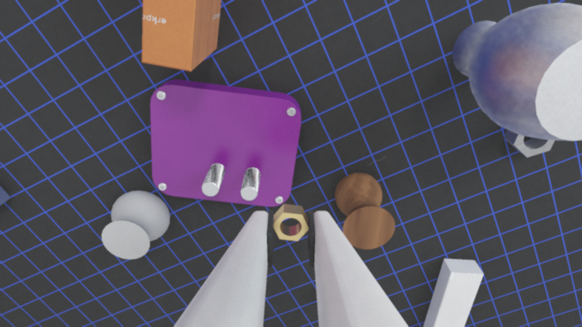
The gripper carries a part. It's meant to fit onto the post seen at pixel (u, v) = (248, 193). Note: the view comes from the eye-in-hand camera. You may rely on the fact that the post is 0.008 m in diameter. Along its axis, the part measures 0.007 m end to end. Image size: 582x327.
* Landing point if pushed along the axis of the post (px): (290,192)
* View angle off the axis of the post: 30.7 degrees
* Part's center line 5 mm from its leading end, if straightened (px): (290,224)
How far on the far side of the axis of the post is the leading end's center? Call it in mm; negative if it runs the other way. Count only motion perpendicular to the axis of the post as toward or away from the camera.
-3
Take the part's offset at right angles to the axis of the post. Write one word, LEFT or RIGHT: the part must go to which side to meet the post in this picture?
LEFT
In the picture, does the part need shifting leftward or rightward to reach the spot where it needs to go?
It needs shifting leftward.
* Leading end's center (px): (290,217)
